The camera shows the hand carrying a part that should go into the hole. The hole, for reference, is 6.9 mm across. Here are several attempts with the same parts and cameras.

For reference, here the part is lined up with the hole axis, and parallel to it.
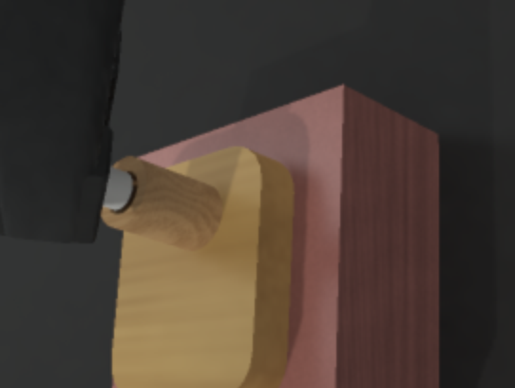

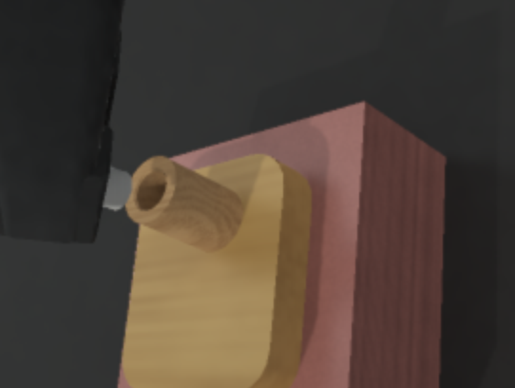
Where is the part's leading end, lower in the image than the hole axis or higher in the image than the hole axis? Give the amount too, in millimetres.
Lower, 2.2 mm
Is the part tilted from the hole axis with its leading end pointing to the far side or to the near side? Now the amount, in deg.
Near side, 2 deg
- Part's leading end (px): (119, 190)
